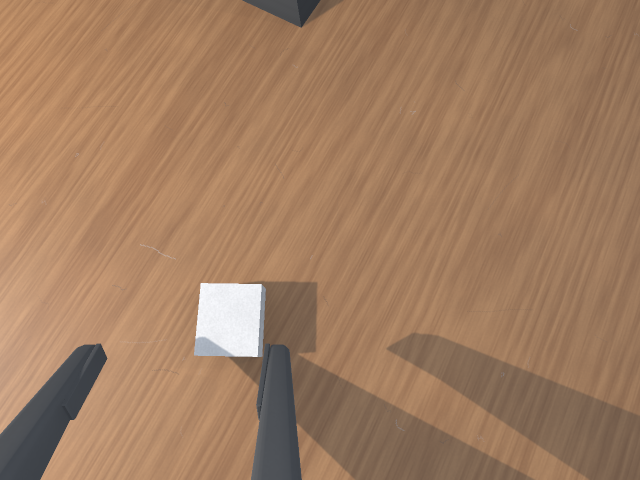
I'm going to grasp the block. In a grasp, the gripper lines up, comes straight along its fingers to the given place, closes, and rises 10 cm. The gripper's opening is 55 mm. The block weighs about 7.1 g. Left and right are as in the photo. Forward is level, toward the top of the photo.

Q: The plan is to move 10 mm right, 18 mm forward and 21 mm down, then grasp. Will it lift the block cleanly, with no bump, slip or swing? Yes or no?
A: Yes
